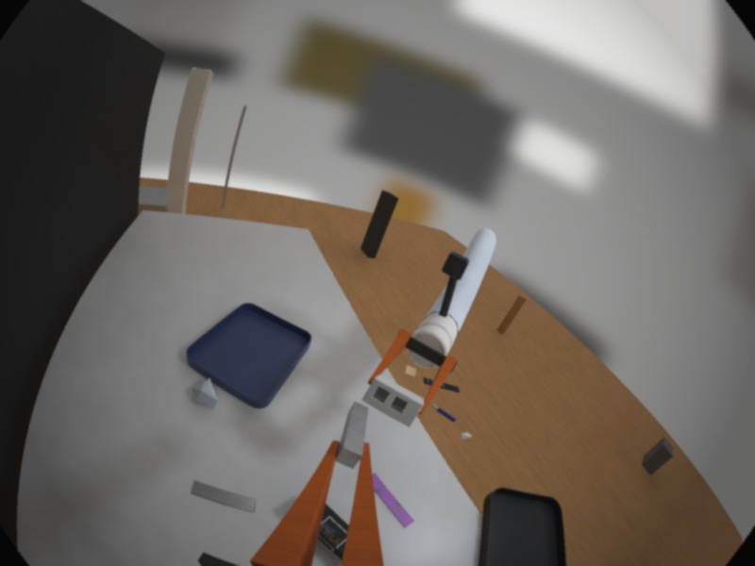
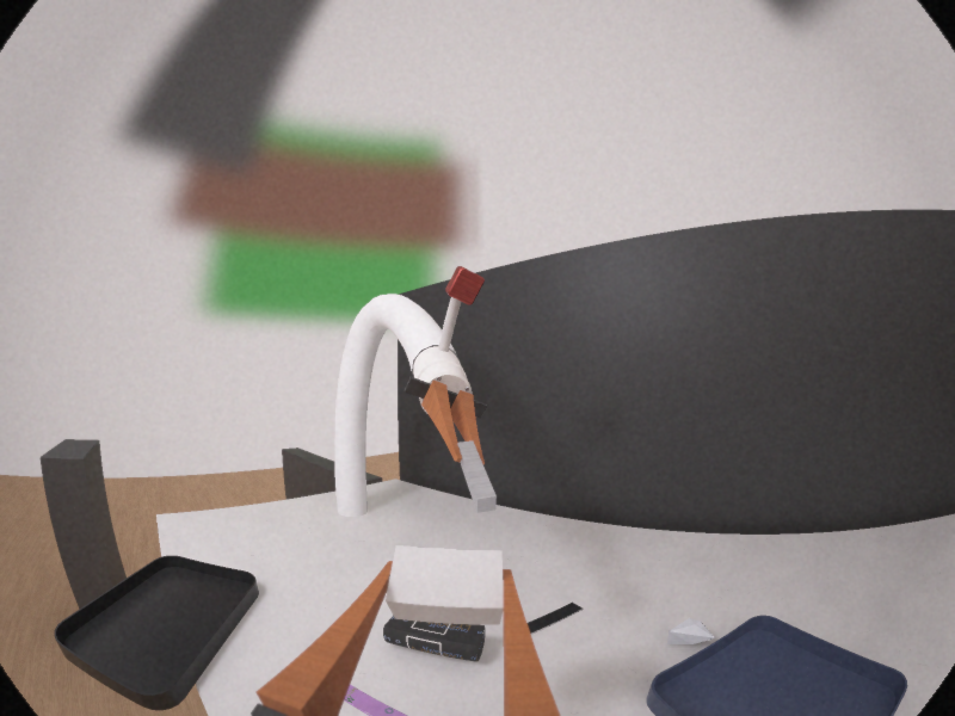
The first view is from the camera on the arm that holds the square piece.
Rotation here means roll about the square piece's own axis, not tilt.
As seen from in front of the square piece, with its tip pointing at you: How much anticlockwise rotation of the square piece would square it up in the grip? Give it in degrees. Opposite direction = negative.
-27
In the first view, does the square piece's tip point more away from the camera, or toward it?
Away
